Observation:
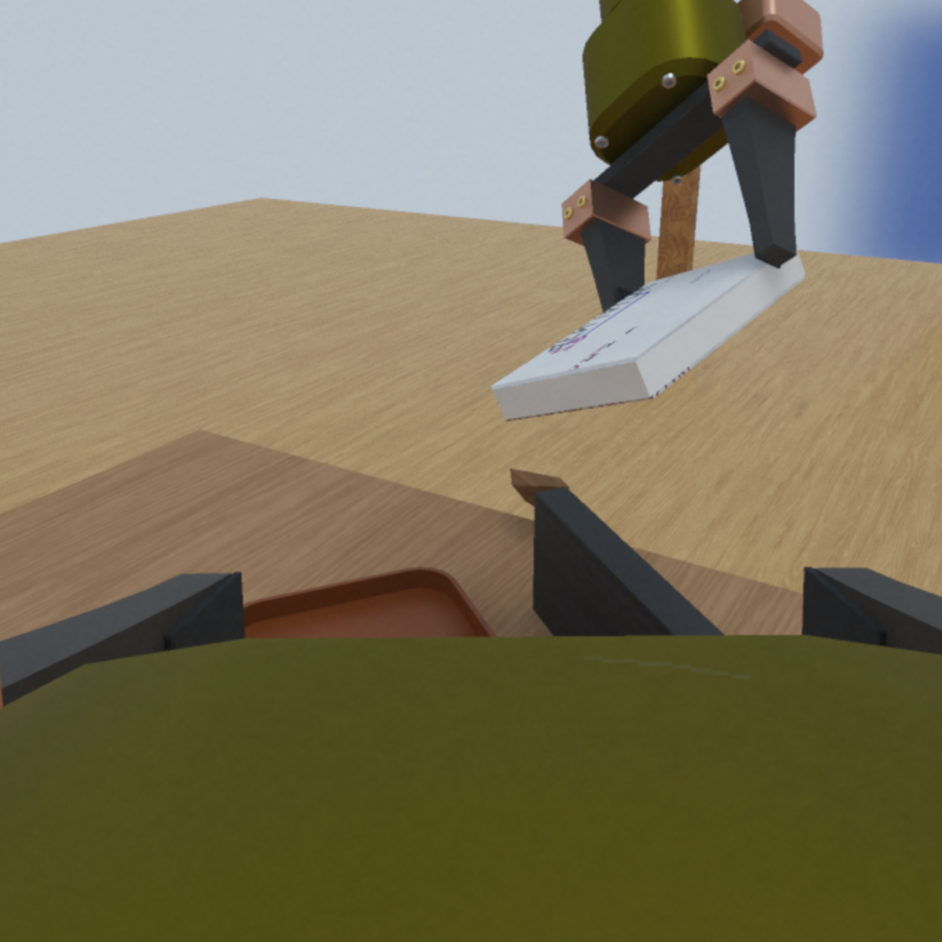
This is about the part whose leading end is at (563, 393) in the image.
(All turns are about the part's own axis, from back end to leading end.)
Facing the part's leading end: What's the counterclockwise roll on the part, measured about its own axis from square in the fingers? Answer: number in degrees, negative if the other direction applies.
-15
